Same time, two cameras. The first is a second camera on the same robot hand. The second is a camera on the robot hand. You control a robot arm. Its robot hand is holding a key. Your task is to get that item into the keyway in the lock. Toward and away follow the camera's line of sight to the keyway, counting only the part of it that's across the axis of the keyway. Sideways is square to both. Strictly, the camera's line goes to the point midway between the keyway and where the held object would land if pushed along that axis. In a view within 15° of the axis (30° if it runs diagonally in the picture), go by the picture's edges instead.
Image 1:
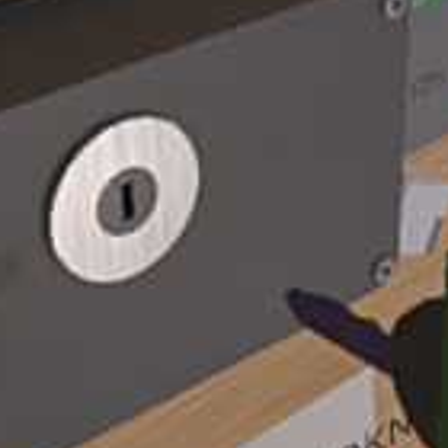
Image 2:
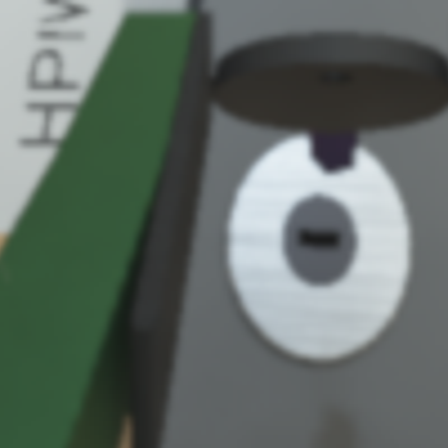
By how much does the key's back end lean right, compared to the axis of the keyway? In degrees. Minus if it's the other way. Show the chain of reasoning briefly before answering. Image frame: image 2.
Tip at [330, 165]
50 mm back along its center line: [335, 48]
If it were straight, that would be at [380, 42]
The difference has a component of 45.5 px left
At about 9.28 px/mm, that's 45.5 / 9.28 = 4.9 mm
Its back end leans asin(4.9 / 50) = 6° that way, so its tip points right
Final answer: -6
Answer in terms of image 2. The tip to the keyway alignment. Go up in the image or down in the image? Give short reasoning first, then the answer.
Tip at [330, 165], keyway at [319, 239]
Gap along the axis ≈ 41.5 mm
Pushed straight in, it lands at [303, 231]
Its miss has a component of 7.8 px up in the image
Scale that way ≈ 7.33 px/mm
Offset = 7.8 / 7.33 = 1.1 mm
Final answer: Down
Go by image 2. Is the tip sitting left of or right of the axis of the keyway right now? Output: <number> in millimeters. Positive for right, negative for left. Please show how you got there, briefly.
Tip at [330, 165], keyway at [319, 239]
Gap along the axis ≈ 41.5 mm
Pushed straight in, it lands at [303, 231]
Its miss has a component of 16.7 px left
Scale that way ≈ 5.98 px/mm
Offset = 16.7 / 5.98 = 2.8 mm
Final answer: -2.8
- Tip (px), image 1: [290, 295]
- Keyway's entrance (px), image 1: [127, 201]
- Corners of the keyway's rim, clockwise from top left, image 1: [120, 185], [131, 180], [134, 217], [123, 222]
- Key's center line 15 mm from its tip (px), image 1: [358, 334]
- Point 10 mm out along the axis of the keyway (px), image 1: [161, 226]
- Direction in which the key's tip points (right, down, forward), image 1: [-0.69, -0.33, 0.65]
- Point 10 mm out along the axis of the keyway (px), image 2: [326, 225]
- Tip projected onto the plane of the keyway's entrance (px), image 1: [131, 185]
